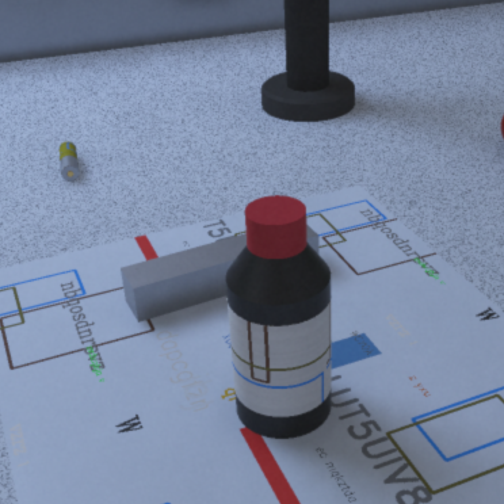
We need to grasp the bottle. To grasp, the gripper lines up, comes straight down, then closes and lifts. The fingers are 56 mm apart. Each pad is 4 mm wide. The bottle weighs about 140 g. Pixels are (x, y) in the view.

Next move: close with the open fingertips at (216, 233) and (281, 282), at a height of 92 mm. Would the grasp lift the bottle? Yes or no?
No
